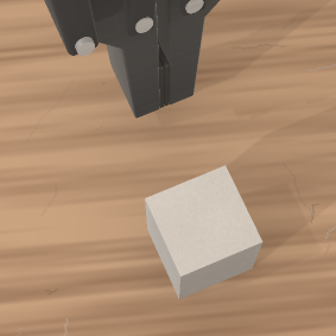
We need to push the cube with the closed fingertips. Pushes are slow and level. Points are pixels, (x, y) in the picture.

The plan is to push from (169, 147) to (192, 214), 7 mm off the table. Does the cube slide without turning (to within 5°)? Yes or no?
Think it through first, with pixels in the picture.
In the picture, it goes mostly down.
The center of mass is at (201, 235). Projected to the push's height, it's at (200, 241).
The push's line passes through the center of mass.
Pushing down, through the center of mass, slides it with almost no turn.
Answer: Yes
